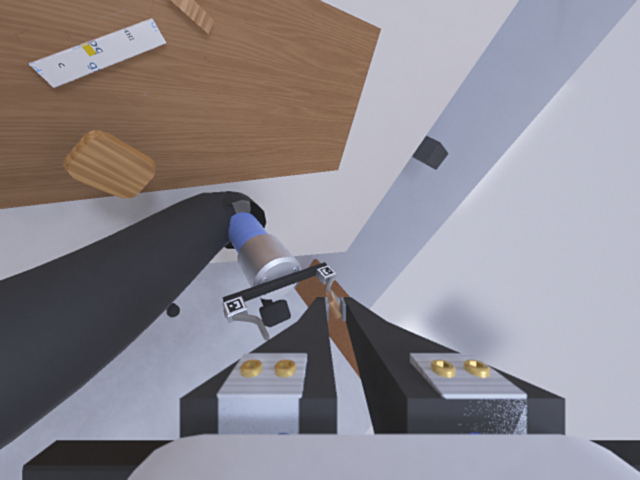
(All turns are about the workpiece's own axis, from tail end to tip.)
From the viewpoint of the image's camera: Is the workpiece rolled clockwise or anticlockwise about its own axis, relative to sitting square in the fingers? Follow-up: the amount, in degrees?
anticlockwise, 30 degrees
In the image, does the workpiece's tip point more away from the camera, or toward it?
away
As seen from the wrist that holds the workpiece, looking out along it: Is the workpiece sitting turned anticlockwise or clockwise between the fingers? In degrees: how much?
anticlockwise, 30 degrees
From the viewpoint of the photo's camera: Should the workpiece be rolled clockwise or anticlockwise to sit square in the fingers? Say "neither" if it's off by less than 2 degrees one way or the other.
clockwise
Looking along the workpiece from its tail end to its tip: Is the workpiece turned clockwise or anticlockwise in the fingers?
anticlockwise
